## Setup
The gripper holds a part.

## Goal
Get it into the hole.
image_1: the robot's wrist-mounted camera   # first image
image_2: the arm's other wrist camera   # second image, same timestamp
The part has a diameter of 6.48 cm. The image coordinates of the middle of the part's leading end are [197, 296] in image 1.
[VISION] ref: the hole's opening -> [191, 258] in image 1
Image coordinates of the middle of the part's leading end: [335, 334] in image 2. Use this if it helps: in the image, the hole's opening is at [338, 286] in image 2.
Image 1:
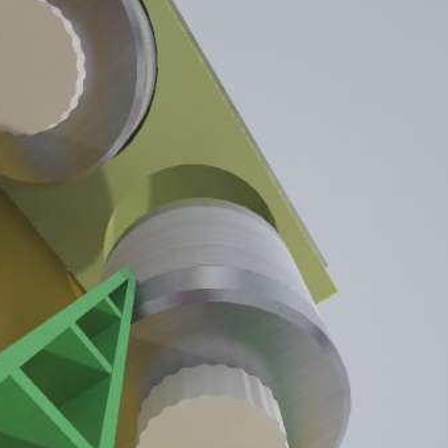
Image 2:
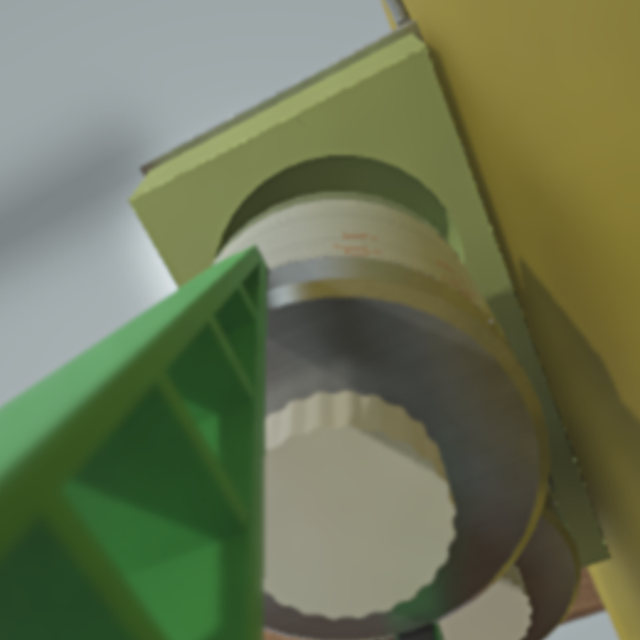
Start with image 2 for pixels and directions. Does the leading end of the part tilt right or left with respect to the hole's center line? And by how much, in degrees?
Right, 0.6°
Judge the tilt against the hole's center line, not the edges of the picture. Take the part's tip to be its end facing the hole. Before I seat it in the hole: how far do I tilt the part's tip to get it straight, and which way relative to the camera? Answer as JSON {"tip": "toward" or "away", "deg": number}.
{"tip": "toward", "deg": 3.4}
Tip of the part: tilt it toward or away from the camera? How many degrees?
Toward, 3.4°
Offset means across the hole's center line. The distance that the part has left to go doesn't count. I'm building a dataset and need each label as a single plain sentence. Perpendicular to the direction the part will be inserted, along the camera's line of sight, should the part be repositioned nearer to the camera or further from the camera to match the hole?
It should be repositioned further from the camera.
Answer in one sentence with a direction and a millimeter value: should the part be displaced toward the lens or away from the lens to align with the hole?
It should be displaced 1.8 mm away from the lens.
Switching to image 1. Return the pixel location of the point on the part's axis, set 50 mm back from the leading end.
[204, 373]
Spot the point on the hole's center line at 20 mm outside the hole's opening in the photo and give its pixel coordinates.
[191, 274]
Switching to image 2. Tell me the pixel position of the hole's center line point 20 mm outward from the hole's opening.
[340, 312]
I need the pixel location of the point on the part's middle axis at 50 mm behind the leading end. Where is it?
[337, 425]
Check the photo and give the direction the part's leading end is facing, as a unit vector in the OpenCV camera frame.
[0.06, -0.46, 0.88]
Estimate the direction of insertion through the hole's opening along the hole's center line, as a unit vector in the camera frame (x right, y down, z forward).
[0.04, -0.52, 0.86]
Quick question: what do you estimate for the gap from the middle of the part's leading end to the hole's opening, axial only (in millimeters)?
38.5 mm
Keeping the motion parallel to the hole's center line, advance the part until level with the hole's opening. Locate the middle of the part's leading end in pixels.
[331, 280]
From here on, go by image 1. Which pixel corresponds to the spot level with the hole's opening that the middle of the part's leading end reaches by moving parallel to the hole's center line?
[196, 261]
